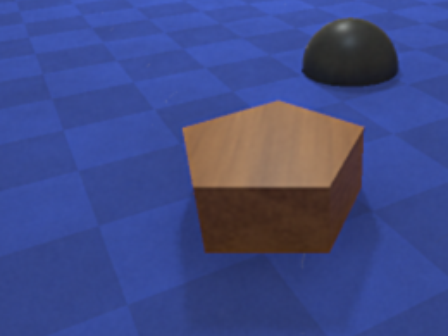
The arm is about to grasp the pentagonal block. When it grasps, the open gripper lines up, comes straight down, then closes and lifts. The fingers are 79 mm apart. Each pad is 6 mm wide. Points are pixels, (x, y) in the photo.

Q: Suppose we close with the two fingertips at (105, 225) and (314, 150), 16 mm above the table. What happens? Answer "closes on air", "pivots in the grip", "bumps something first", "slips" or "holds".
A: bumps something first
